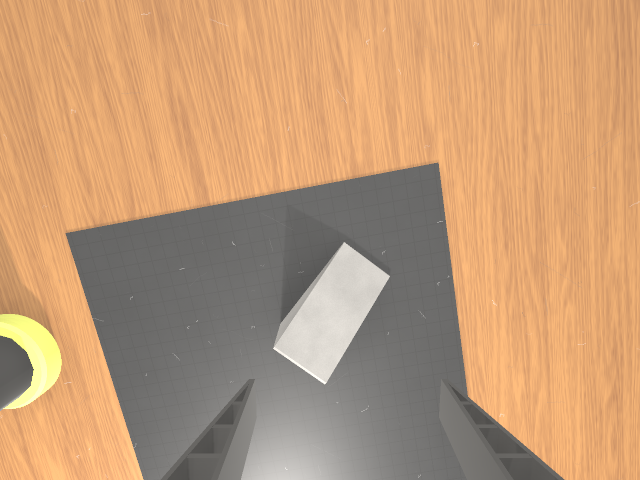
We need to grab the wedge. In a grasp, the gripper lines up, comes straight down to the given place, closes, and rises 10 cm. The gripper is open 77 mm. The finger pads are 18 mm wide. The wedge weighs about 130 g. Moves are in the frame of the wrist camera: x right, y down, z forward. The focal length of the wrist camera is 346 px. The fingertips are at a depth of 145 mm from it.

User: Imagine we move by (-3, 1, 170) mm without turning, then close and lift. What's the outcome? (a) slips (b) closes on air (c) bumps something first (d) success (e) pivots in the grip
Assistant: c

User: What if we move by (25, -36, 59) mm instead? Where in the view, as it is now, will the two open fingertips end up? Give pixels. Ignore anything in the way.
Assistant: (317, 291) and (448, 291)

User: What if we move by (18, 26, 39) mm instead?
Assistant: (303, 414) and (448, 414)

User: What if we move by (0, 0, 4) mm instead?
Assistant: (257, 394) and (436, 394)

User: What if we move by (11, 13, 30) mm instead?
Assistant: (288, 396) and (441, 396)

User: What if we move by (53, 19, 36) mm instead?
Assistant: (369, 404) and (517, 404)

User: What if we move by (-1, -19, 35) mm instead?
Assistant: (265, 331) and (413, 330)

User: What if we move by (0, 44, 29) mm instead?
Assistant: (266, 460) and (419, 460)

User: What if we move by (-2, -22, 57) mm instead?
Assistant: (271, 316) and (403, 316)
